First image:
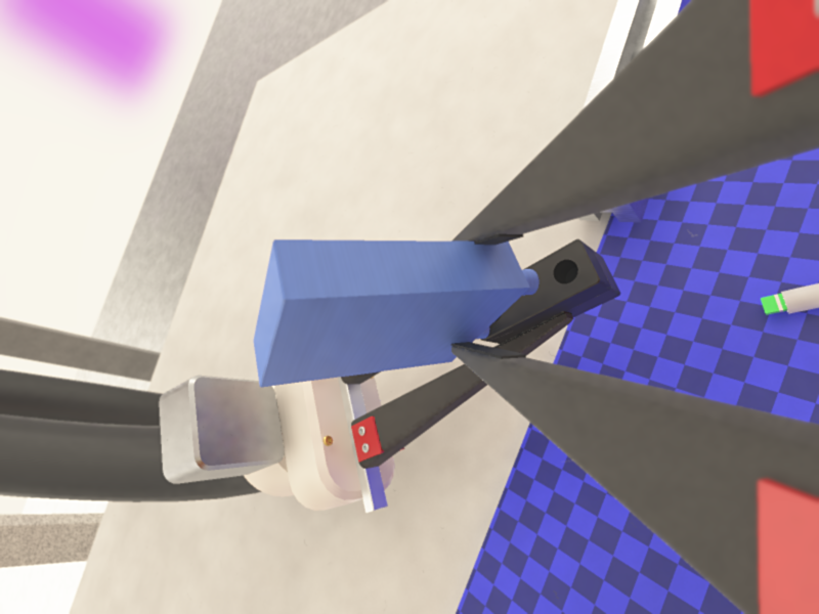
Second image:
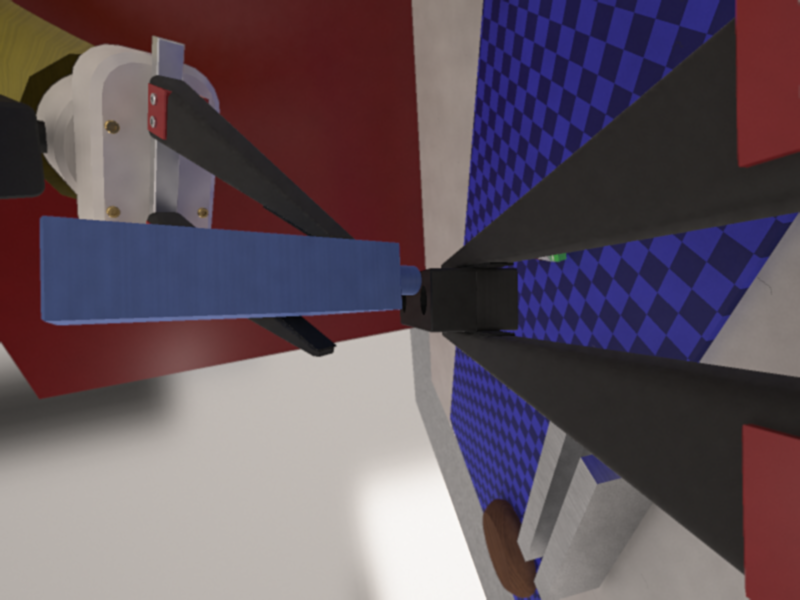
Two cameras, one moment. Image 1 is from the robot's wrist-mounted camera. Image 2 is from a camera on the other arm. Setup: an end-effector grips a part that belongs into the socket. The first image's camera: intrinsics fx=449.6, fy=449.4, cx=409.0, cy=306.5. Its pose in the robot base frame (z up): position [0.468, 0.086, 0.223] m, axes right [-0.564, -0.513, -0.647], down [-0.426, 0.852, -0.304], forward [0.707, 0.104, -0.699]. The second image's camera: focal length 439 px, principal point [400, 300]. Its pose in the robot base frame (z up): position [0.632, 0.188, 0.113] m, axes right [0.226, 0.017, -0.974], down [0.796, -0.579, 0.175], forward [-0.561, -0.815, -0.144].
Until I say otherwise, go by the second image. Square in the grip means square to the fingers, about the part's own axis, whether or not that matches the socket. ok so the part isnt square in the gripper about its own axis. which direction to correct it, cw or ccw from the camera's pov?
cw
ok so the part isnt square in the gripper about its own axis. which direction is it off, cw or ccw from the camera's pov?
ccw
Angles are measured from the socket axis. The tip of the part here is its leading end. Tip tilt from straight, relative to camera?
26° away from the camera.
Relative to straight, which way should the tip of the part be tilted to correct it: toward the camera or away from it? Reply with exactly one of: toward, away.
toward
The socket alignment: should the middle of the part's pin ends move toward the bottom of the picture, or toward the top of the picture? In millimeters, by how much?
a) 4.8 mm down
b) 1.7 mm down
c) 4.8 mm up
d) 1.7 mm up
a
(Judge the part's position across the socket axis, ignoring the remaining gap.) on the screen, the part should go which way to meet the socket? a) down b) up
a
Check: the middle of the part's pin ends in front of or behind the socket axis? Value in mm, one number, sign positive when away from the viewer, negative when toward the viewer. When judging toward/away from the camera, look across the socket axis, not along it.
-4.9
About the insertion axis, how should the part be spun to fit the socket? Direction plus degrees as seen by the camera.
CW 3°
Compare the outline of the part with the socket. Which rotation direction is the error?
Counterclockwise
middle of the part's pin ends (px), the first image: [506, 306]
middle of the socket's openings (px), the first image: [526, 292]
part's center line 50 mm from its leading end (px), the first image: [364, 316]
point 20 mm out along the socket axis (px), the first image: [499, 281]
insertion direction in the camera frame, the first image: [0.63, 0.15, 0.76]
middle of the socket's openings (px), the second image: [412, 300]
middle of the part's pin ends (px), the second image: [383, 285]
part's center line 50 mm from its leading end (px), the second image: [200, 284]
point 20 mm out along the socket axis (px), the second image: [347, 301]
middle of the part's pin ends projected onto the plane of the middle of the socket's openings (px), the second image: [415, 284]
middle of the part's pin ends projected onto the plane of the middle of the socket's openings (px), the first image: [519, 310]
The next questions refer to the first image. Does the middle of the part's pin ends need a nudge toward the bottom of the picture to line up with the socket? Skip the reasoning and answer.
no
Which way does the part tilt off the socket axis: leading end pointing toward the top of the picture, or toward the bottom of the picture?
up
